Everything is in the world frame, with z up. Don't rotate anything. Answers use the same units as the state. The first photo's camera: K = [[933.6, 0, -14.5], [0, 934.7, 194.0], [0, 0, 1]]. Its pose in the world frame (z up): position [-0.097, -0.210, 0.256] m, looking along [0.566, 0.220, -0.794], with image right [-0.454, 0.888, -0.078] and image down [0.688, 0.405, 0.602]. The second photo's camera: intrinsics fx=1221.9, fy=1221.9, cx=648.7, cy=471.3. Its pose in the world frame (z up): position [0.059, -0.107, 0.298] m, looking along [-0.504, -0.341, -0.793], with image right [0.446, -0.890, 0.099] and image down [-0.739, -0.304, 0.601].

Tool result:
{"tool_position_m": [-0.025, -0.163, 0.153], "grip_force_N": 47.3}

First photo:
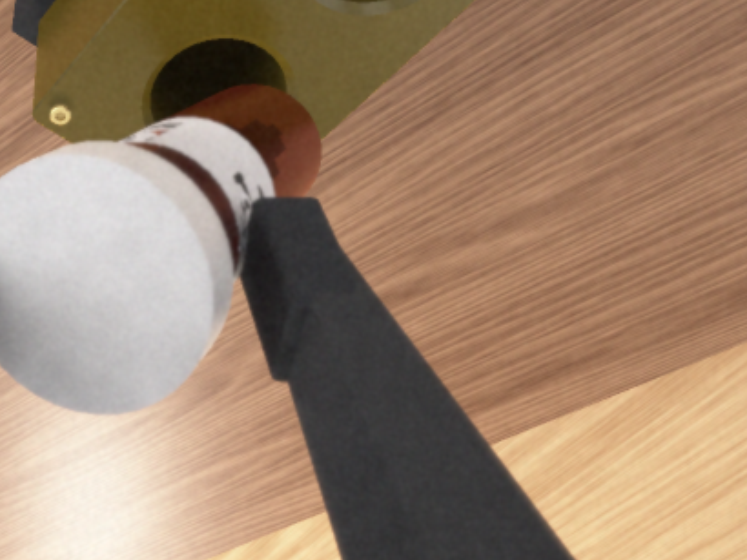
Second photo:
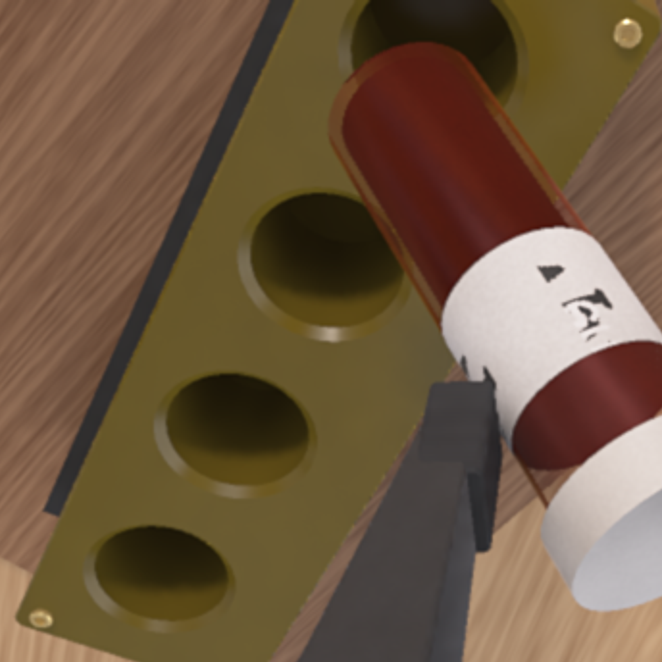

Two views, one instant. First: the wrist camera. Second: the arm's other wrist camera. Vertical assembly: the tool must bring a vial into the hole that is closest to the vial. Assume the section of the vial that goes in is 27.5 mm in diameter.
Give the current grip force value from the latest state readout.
47.3 N
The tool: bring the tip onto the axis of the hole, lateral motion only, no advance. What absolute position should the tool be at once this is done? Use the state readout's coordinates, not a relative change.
[-0.022, -0.167, 0.153]
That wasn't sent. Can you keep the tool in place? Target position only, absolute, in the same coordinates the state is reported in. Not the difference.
[-0.025, -0.163, 0.153]
